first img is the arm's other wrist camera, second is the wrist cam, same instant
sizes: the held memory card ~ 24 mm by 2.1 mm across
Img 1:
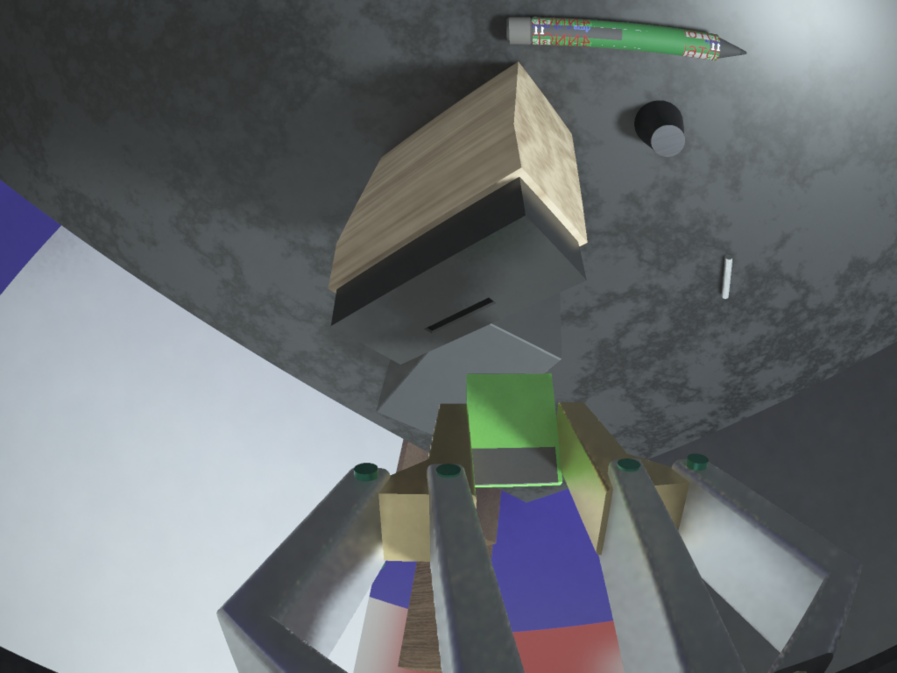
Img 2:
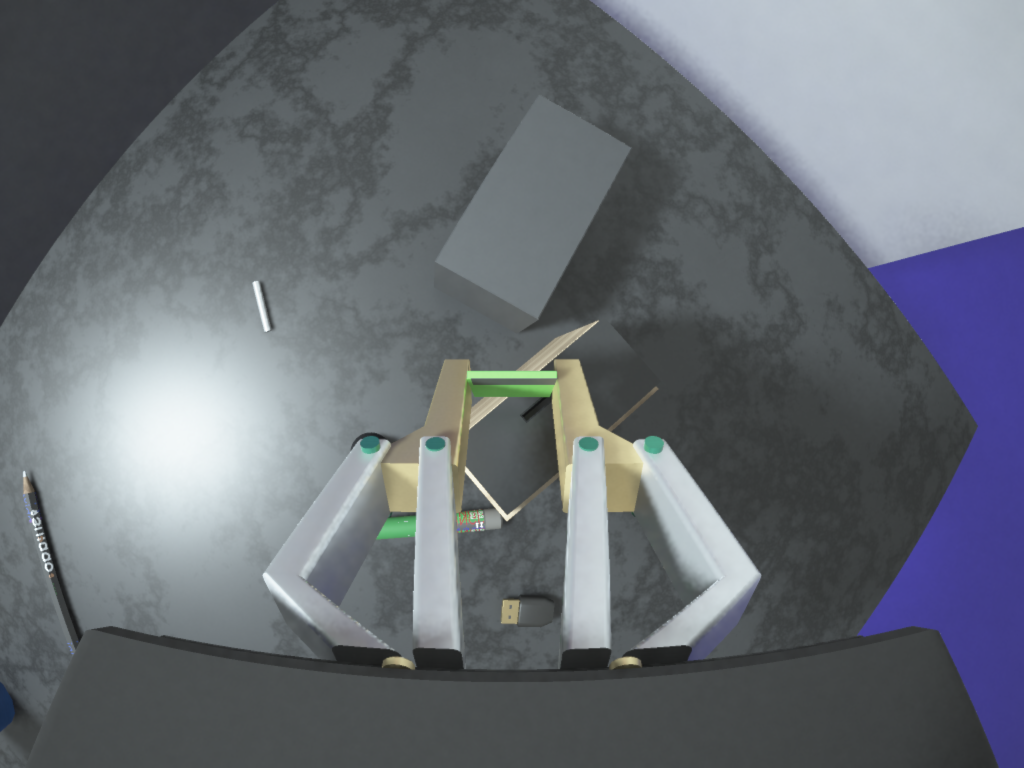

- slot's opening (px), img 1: (458, 316)
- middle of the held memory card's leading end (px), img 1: (508, 375)
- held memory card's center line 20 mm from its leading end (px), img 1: (513, 441)
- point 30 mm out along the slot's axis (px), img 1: (460, 405)
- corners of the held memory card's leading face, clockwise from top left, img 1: (466, 373), (551, 373), (550, 376), (466, 377)
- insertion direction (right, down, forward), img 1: [0.00, -0.84, 0.54]
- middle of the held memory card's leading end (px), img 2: (512, 393)
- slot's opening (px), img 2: (550, 396)
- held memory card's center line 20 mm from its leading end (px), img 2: (512, 382)
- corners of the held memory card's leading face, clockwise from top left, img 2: (474, 390), (549, 390), (549, 396), (474, 396)
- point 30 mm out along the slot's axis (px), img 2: (556, 381)
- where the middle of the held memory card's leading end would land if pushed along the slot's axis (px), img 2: (512, 403)
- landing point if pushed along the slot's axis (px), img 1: (504, 311)

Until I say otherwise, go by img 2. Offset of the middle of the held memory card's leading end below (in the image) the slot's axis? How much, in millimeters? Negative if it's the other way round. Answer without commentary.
2.6

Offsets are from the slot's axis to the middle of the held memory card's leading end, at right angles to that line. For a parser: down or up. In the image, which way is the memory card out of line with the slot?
down

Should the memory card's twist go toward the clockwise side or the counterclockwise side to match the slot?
counterclockwise

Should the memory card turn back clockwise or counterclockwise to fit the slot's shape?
counterclockwise

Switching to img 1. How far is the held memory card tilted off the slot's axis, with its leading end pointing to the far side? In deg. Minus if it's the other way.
0
